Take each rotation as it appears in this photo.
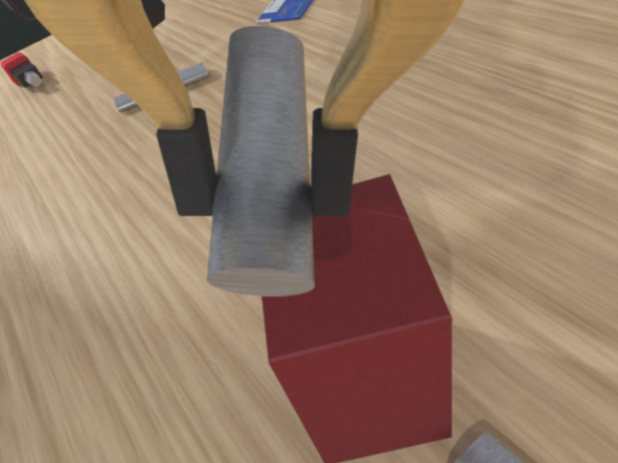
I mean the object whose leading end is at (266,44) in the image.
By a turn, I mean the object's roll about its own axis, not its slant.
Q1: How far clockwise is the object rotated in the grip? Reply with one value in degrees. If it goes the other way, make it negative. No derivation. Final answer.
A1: +9

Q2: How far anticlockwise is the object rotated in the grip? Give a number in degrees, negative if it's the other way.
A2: -9
